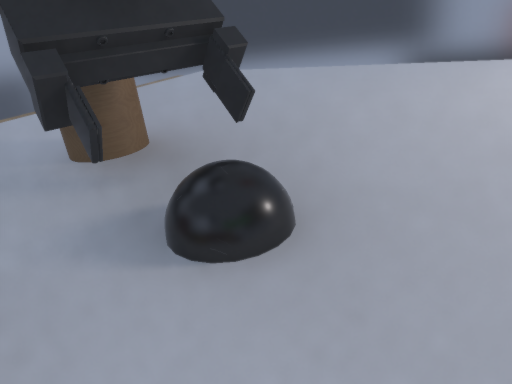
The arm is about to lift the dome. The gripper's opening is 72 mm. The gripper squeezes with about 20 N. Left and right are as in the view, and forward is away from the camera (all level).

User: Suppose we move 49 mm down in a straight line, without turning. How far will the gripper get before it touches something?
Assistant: About 31 mm
